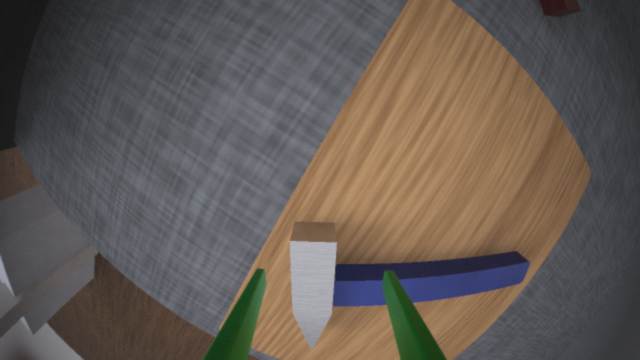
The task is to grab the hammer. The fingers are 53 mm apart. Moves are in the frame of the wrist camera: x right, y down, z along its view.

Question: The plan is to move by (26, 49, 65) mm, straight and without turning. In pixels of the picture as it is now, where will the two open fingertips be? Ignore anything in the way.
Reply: (321, 303) and (390, 301)

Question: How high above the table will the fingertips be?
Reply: 21 mm

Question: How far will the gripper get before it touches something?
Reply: About 74 mm

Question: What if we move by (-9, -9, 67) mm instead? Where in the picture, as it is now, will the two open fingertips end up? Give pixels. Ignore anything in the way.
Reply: (273, 228) and (348, 230)

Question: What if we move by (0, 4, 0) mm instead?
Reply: (266, 284) and (382, 286)

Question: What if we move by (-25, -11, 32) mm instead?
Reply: (234, 236) and (326, 240)

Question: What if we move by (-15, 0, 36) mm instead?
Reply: (254, 252) and (343, 256)

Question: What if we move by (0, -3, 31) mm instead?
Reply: (276, 251) and (370, 253)

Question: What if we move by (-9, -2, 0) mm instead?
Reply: (246, 272) and (364, 276)
